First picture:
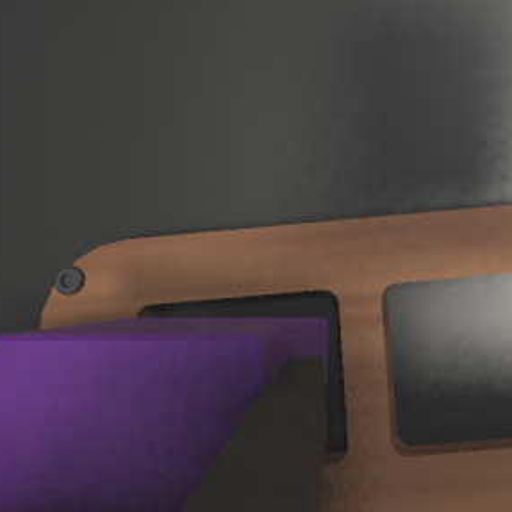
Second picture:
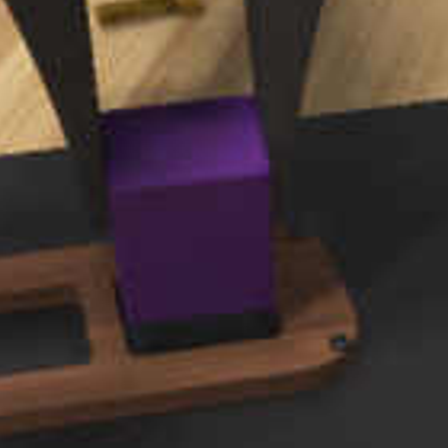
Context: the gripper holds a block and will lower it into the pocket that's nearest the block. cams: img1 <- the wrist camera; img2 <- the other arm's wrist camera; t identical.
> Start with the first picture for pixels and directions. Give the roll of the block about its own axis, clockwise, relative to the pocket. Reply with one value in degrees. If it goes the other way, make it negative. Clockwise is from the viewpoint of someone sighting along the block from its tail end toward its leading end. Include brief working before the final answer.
Across its leading end, its midline runs from (217, 484) to (228, 321)
Matched to the pocket, that would run from (224, 483) to (221, 321)
So it's rolled about 5° clockwise
Answer: 5

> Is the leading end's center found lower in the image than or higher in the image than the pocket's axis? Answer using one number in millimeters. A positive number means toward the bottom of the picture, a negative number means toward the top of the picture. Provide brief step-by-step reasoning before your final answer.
Leading end at (223, 401), pocket at (240, 382)
Gap along the axis ≈ 7.1 mm
Pushed straight in, it lands at (239, 389)
Its miss has a component of 7.1 px toward the bottom of the picture
Scale that way ≈ 6.75 px/mm
Offset = 7.1 / 6.75 = 1.1 mm
Answer: 1.1

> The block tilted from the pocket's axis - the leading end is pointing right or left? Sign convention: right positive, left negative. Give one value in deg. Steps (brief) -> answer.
Leading end at (223, 401)
30 mm back along its center line: (138, 441)
If it were straight, that would be at (125, 468)
The difference has a component of 11.6 px right
At about 8.89 px/mm, that's 11.6 / 8.89 = 1.3 mm
Its tail end leans asin(1.3 / 30) = 2° that way, so its leading end points left
Answer: -2

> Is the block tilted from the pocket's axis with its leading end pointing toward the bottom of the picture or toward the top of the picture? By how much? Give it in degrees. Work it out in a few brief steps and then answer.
Leading end at (223, 401)
30 mm back along its center line: (138, 441)
If it were straight, that would be at (125, 468)
The difference has a component of 26.4 px toward the top of the picture
At about 9.46 px/mm, that's 26.4 / 9.46 = 2.8 mm
Its tail end leans asin(2.8 / 30) = 5° that way, so its leading end points toward the bottom of the picture
Answer: down, 5 degrees
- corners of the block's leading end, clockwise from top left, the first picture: (131, 321), (325, 321), (318, 484), (116, 484)
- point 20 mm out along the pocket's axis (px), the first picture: (187, 417)
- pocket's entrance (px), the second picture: (195, 306)
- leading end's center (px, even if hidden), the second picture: (194, 276)
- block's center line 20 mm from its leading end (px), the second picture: (188, 203)
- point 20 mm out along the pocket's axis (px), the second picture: (193, 229)
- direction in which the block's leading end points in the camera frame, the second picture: [0.07, 0.71, 0.70]
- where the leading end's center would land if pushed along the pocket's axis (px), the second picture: (195, 303)

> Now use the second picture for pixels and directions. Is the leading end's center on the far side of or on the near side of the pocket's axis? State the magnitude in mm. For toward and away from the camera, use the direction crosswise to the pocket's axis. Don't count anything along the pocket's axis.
far side, 1.0 mm

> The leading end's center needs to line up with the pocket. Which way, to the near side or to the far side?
near side
